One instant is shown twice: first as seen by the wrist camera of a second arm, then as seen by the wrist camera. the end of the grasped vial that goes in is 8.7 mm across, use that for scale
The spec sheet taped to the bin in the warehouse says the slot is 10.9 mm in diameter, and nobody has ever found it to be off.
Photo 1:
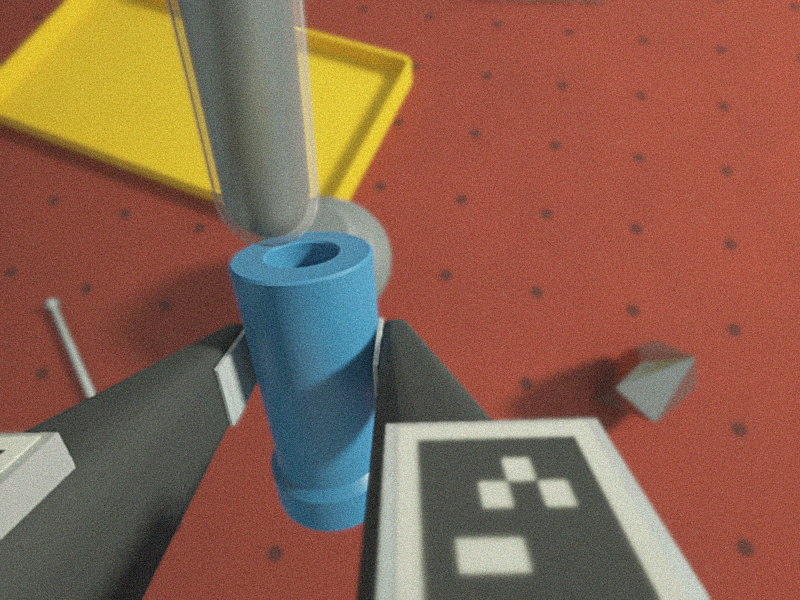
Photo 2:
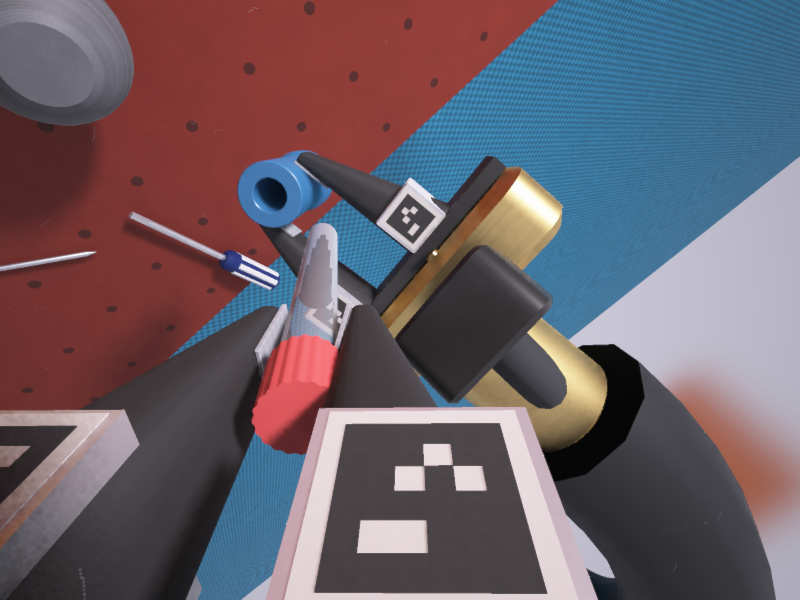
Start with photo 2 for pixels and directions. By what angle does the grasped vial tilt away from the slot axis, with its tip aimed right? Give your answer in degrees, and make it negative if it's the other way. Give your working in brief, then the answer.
Tip at (323, 233)
50 mm back along its center line: (315, 296)
If it were straight, that would be at (273, 291)
The difference has a component of 40.4 px right
At about 4.99 px/mm, that's 40.4 / 4.99 = 8.1 mm
Its rear end leans asin(8.1 / 50) = 9° that way, so its tip points left
Answer: -9
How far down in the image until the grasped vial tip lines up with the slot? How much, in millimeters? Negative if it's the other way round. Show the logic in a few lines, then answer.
Tip at (323, 233), slot at (269, 195)
Gap along the axis ≈ 9.3 mm
Pushed straight in, it lands at (329, 227)
Its miss has a component of 31.9 px down in the image
Scale that way ≈ 3.07 px/mm
Offset = 31.9 / 3.07 = 10.4 mm
Answer: -10.4
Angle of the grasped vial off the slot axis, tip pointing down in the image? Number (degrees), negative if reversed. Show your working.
Tip at (323, 233)
50 mm back along its center line: (315, 296)
If it were straight, that would be at (273, 291)
The difference has a component of 5.9 px down in the image
At about 4.7 px/mm, that's 5.9 / 4.7 = 1.3 mm
Its rear end leans asin(1.3 / 50) = 1° that way, so its tip points up in the image
Answer: -1
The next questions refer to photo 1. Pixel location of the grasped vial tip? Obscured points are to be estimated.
(274, 240)
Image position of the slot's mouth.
(302, 252)
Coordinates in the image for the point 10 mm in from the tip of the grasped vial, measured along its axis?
(257, 128)
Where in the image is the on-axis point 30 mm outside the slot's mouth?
(263, 12)
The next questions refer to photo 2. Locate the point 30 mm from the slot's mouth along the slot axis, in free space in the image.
(232, 211)
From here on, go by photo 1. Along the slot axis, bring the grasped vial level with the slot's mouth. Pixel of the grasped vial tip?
(291, 325)
